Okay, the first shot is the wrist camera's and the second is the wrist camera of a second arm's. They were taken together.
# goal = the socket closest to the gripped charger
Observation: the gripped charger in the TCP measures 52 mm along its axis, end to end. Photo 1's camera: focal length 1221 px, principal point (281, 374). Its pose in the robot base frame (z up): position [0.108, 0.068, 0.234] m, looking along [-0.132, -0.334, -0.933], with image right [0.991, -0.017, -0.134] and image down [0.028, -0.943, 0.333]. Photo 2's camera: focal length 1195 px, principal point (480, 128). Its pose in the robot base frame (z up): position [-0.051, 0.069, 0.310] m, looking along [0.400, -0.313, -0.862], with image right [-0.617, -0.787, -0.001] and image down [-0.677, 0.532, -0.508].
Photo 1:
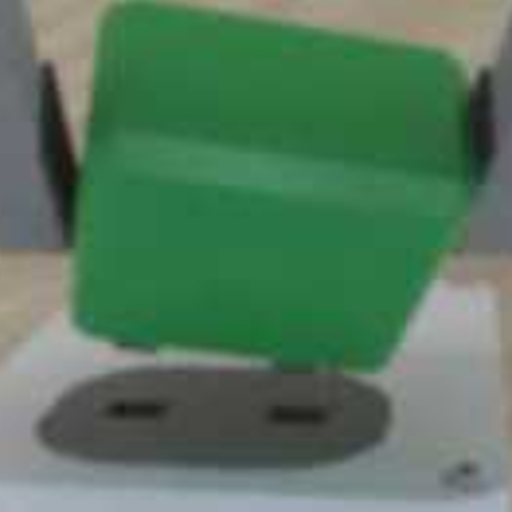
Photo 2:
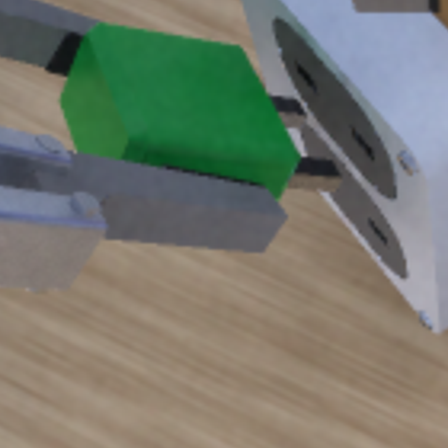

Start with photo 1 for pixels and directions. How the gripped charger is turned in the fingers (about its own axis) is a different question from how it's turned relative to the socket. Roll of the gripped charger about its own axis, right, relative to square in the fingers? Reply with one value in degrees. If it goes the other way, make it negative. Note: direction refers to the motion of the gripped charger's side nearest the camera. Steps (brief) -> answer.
Across its tip, its midline runs from (111, 337) to (314, 363)
Square in the fingers, that would run from (111, 342) to (314, 359)
So it's rolled about 3° left
Answer: -3
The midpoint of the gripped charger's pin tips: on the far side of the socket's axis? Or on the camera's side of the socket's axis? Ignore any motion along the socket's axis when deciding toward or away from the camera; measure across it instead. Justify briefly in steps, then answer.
Photo 1: tip at (214, 351), socket at (216, 411)
Photo 2: tip at (317, 144), socket at (334, 110)
Let g be the gap along the axis, d the offset away from photo 1's camera, and s the offset to the right in photo 1
s ≈ 0.1 mm
In photo 1 it looks 8.3 mm out along the axis: 0.93 g + 0.36 d = 8.3
In photo 2 it looks 4.5 mm across the axis (down is positive): 0.66 d - 0.76 s = 4.5
Solving: g = 6.2 mm, d = 6.9 mm
Answer: far side
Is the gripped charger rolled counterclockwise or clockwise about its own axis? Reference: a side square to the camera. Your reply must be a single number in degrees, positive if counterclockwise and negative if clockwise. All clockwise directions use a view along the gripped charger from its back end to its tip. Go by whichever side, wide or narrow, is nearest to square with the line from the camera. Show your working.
Across its tip, its midline runs from (111, 337) to (314, 363)
Square to the camera, that would run from (115, 321) to (312, 380)
So it's rolled about 11° counterclockwise
Answer: 11
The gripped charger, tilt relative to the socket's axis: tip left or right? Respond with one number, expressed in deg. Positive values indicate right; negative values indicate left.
-10
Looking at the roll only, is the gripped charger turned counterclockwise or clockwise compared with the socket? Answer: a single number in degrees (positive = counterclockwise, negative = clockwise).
10
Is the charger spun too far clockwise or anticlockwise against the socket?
anticlockwise
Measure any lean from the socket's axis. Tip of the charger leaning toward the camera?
No
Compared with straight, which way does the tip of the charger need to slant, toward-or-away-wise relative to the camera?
Toward the camera
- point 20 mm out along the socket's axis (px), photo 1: (211, 265)
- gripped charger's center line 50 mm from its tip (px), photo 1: (289, 101)
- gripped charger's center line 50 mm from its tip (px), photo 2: (102, 119)
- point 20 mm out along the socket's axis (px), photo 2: (257, 158)
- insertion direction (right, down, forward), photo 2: [0.79, -0.53, 0.31]
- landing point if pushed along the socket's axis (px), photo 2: (340, 129)
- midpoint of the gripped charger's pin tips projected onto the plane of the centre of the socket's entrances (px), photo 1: (216, 393)
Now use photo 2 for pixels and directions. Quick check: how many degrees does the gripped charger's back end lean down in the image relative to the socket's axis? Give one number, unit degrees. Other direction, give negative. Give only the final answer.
-33
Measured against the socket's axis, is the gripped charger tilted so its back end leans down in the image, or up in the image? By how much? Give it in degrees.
up, 33°
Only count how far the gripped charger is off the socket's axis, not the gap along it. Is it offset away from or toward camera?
Away
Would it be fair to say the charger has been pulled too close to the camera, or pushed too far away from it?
pushed
